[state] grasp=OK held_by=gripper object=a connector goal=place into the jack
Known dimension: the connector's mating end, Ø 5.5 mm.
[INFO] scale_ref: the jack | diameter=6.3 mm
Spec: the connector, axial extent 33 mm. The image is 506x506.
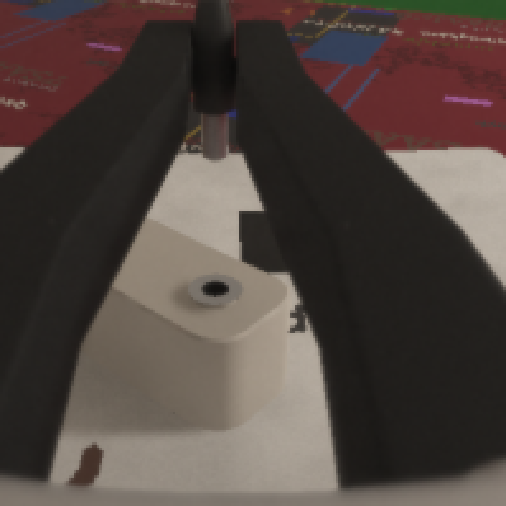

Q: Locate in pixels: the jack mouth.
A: (215,289)
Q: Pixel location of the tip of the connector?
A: (215,158)
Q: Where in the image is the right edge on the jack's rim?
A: (229,288)
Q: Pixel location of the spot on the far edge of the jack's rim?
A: (215,281)
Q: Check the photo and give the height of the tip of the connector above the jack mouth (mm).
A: 34
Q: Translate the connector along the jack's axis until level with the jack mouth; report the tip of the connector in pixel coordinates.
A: (215,288)
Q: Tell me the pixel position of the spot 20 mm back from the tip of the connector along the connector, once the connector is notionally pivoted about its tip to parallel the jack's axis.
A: (214,67)
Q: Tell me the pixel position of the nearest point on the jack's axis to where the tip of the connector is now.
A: (214,158)
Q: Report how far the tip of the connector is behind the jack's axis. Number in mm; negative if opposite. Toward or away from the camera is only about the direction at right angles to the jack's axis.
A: 0
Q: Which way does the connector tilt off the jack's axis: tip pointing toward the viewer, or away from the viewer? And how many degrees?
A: 4.8 degrees toward
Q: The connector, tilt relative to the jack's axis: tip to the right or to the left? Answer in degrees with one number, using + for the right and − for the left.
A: 0.6
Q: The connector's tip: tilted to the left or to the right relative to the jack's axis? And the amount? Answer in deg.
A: 0.6 degrees right
